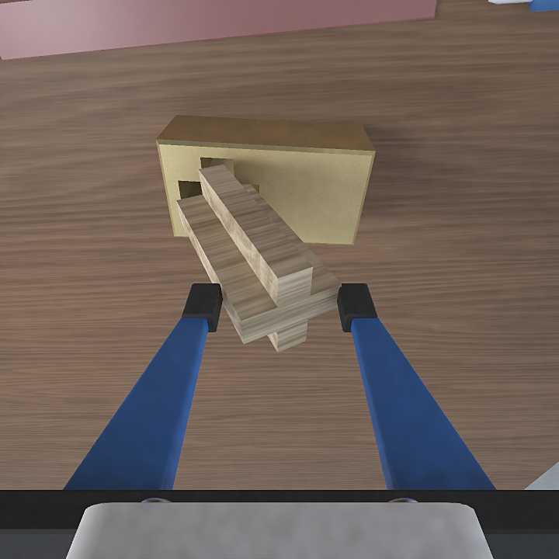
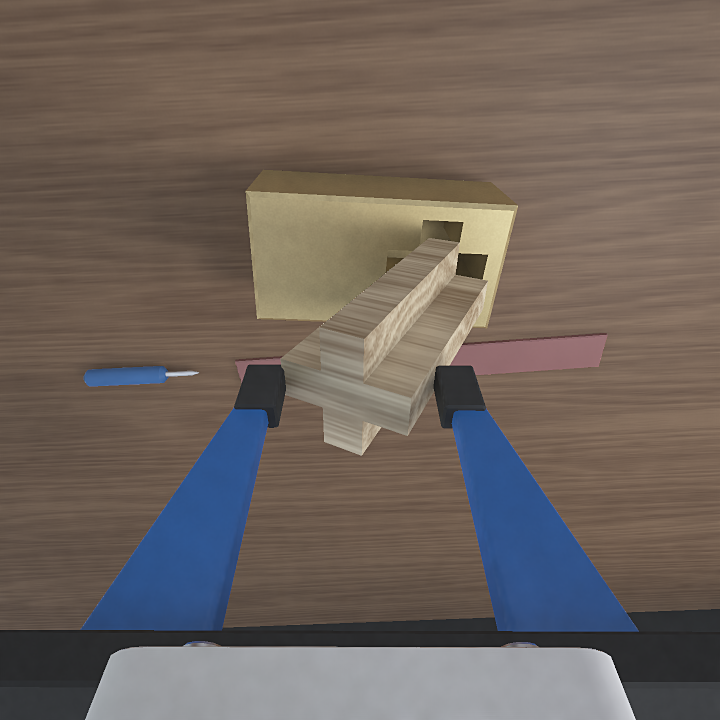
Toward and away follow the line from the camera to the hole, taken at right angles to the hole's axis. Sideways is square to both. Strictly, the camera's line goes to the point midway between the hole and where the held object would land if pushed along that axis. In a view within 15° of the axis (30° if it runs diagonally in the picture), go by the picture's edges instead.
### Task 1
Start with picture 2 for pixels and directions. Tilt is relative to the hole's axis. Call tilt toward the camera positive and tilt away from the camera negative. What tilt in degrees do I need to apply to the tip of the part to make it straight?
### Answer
+14°
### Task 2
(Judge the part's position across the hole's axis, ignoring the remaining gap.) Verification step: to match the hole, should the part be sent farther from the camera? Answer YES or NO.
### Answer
NO
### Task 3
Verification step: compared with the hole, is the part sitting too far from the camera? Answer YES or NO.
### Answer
YES
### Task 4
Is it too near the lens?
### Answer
No
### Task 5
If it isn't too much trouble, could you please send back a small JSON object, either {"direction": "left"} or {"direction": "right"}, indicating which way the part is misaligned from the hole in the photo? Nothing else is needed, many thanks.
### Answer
{"direction": "left"}
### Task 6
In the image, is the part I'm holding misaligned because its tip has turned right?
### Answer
Yes
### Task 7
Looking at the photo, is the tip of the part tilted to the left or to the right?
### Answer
To the right.
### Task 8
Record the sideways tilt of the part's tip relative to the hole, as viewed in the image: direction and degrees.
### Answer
Right, 24°
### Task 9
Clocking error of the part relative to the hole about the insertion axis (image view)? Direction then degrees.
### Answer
CCW 3 deg
